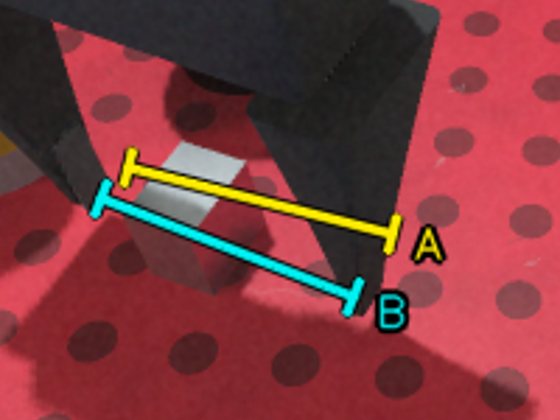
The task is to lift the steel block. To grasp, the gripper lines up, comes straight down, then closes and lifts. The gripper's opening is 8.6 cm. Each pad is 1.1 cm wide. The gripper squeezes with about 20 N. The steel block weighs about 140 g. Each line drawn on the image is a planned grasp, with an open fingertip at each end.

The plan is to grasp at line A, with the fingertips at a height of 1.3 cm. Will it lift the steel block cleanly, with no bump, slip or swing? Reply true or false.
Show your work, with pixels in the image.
Open fingertips: (128, 167) and (392, 234)
Way in: clear.
The fingers overlap it by 1.6 cm from their tips.
Width at the pads: 2.2 cm
Once gripped, the pads press on it about 5° from head-on.
Weight: about 140 g
Center of mass: (198, 219), 1.3 cm horizontally from the middle of where it's gripped
The pads can hold that.
Answer: true
